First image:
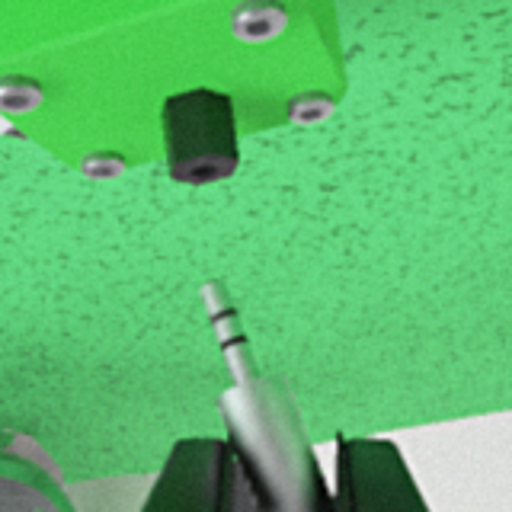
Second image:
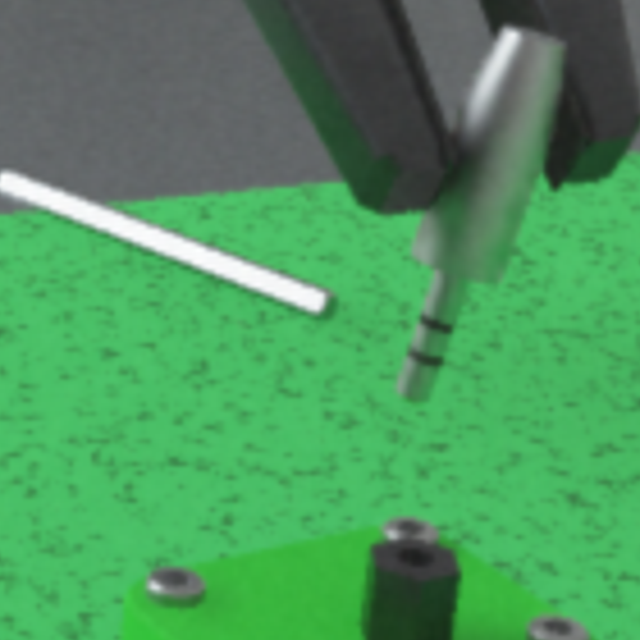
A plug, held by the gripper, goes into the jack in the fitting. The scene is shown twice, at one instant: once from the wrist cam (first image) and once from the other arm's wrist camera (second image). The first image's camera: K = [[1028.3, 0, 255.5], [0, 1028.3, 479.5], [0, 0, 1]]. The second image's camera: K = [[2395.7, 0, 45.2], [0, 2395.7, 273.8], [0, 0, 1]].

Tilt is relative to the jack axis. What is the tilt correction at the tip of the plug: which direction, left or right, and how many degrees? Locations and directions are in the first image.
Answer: Right, 12°
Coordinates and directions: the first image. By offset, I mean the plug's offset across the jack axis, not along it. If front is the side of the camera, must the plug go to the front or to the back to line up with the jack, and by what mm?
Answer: To the back, 3 mm.
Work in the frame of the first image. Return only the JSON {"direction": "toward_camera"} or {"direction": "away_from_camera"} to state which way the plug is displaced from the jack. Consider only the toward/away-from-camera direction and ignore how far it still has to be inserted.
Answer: {"direction": "toward_camera"}
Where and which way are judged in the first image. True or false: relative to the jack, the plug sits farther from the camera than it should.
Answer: False
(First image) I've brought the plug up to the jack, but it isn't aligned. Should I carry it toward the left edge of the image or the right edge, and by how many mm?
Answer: The right edge, 1 mm
